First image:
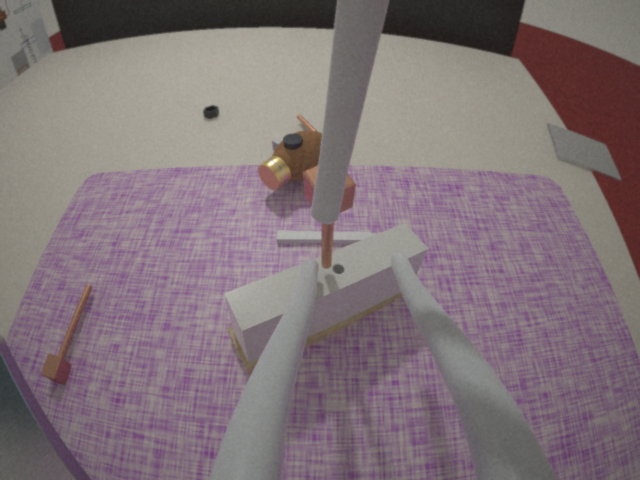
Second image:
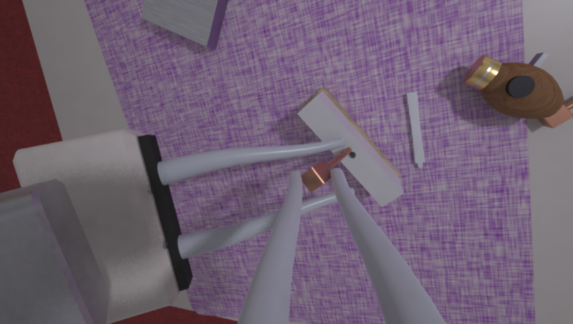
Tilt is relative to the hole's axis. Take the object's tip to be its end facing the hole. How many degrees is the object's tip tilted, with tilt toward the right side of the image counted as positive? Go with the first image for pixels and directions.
2°
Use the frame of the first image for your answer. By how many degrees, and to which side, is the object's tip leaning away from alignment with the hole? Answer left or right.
2 degrees, right
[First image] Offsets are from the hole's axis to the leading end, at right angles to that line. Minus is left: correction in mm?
5 mm
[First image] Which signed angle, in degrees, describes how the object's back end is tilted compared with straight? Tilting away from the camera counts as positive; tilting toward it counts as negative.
-16°
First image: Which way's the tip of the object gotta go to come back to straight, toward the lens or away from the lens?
Toward
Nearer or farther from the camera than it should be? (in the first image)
nearer
